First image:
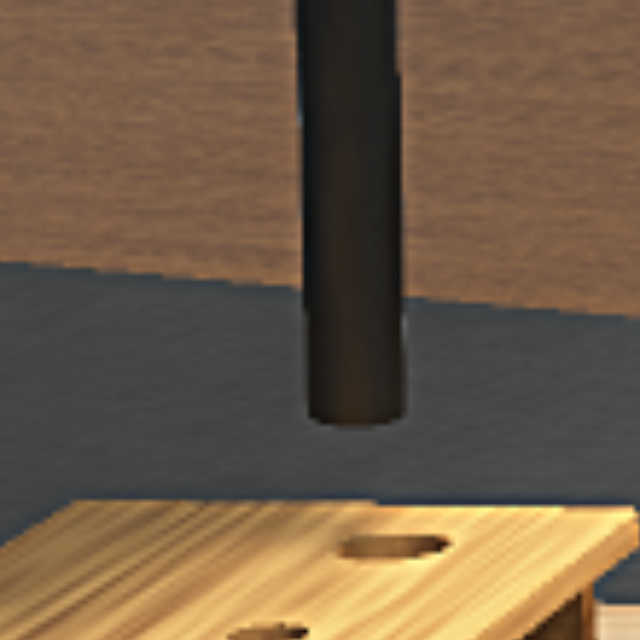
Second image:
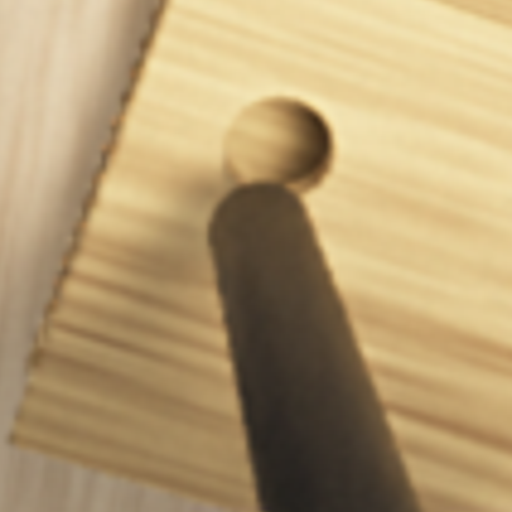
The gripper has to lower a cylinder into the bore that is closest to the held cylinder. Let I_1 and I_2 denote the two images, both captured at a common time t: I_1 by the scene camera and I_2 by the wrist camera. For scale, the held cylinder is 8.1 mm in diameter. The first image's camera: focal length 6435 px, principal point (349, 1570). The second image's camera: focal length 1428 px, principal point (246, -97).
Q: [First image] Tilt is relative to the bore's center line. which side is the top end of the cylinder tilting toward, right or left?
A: right
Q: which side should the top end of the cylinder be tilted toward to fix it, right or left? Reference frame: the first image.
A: left
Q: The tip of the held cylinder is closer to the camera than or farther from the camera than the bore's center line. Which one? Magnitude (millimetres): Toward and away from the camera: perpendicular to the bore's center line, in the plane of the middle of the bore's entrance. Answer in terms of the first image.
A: Farther, 2 mm
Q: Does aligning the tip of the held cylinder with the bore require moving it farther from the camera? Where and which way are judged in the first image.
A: No
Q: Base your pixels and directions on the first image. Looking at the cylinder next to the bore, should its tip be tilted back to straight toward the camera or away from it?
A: Its tip should be tilted back toward the camera.
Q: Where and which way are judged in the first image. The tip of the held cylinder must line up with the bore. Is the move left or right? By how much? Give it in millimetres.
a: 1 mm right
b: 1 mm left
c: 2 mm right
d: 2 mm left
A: c
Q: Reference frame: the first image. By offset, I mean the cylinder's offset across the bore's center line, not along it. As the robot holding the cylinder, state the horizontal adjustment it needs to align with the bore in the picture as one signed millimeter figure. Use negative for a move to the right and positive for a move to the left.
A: -2 mm
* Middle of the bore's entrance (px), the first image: (393, 545)
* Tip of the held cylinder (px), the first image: (357, 411)
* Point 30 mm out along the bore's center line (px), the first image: (362, 175)
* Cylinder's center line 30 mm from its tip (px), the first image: (347, 42)
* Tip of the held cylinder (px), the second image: (260, 231)
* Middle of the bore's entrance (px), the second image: (279, 150)
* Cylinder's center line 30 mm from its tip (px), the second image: (319, 441)
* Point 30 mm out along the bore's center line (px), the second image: (298, 337)
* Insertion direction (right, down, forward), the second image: [-0.02, -0.23, 0.97]
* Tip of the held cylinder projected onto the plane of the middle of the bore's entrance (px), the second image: (256, 173)
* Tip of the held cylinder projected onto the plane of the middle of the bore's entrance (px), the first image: (368, 541)
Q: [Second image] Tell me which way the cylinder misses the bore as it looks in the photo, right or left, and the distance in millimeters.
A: Left, 2 millimeters
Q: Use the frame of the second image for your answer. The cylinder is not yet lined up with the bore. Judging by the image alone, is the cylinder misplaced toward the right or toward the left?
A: Toward the left
